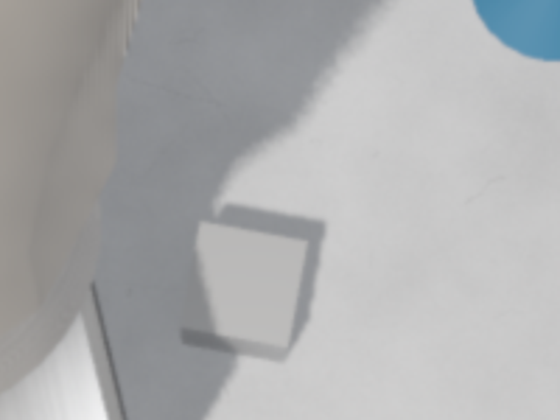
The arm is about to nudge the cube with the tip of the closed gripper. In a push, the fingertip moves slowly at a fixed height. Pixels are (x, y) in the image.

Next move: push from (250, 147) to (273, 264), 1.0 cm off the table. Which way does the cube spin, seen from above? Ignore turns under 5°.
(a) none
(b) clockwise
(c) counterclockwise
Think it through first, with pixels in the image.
In the image, it goes mostly down.
The center of mass is at (243, 294).
The push's line passes right of the center of mass.
Pushing down, right of the center of mass, turns it clockwise.
Answer: b
